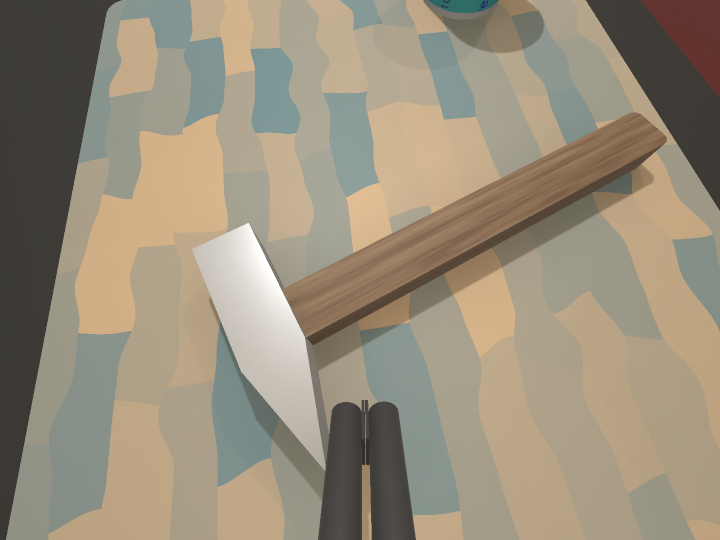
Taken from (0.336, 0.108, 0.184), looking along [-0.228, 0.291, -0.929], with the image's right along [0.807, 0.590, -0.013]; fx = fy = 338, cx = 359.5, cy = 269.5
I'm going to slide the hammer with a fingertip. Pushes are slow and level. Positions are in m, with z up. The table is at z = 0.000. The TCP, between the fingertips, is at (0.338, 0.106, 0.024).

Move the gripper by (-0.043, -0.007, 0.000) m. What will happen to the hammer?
It slides, and turns clockwise by about 25° (seen from above).

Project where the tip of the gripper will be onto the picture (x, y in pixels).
(279, 365)

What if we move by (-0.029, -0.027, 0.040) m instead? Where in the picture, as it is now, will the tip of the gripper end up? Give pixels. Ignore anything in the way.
(244, 430)

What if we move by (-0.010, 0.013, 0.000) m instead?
(363, 372)

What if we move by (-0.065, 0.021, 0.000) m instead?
(282, 291)

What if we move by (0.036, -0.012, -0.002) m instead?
(420, 495)
